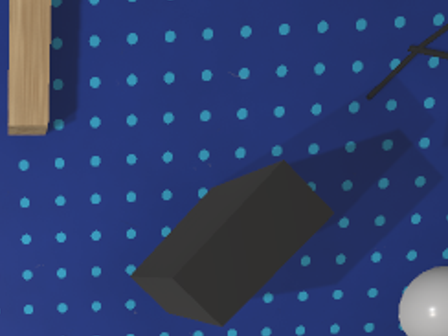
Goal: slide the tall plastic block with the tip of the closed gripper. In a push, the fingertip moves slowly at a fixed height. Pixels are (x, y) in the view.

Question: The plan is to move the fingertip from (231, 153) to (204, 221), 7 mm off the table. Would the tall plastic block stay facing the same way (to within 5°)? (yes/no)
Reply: yes
